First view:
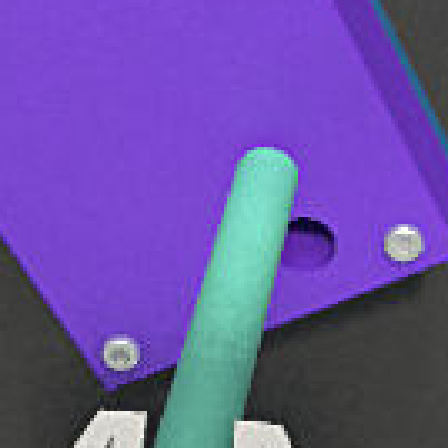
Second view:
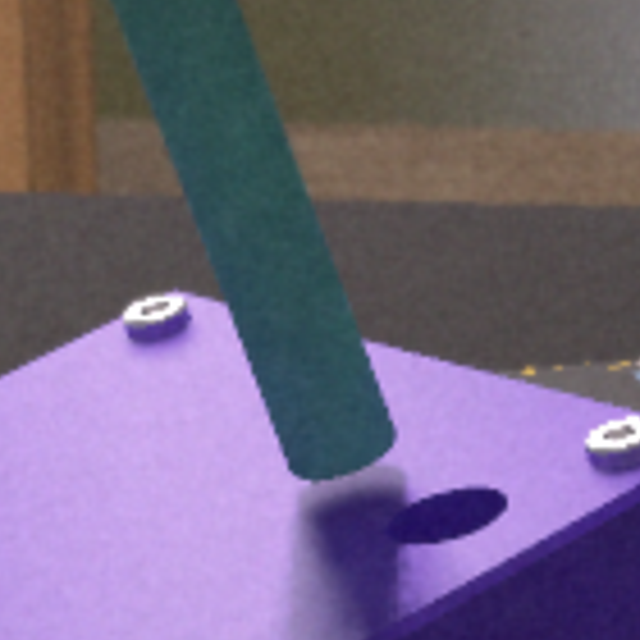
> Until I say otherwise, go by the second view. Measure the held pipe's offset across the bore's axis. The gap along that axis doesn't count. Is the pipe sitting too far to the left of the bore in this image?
Yes
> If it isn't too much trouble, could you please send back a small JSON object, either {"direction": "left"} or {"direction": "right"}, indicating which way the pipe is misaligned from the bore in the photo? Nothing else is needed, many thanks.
{"direction": "left"}
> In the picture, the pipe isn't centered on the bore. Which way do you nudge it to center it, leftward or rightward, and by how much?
Rightward, 5.4 mm
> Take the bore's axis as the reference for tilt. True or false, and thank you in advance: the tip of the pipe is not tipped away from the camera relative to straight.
False
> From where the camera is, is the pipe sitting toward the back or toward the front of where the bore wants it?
back
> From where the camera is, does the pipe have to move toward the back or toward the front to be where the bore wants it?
front
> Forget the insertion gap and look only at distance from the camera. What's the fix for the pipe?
Move it toward the camera.
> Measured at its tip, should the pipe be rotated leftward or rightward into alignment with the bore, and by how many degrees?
Leftward, 4°
